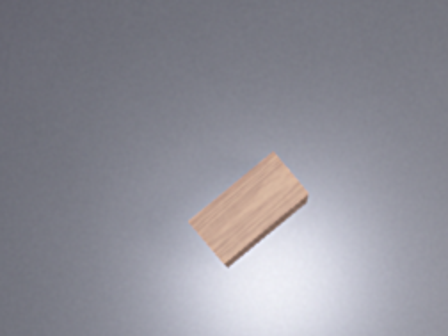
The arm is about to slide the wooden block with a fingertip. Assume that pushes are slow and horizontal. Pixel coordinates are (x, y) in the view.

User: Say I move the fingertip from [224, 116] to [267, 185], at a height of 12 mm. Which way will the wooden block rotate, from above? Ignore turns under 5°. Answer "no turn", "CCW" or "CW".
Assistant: CW

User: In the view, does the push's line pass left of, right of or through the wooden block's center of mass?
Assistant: Right of it

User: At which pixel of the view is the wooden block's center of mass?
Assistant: [249, 211]

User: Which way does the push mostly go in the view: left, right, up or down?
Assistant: down
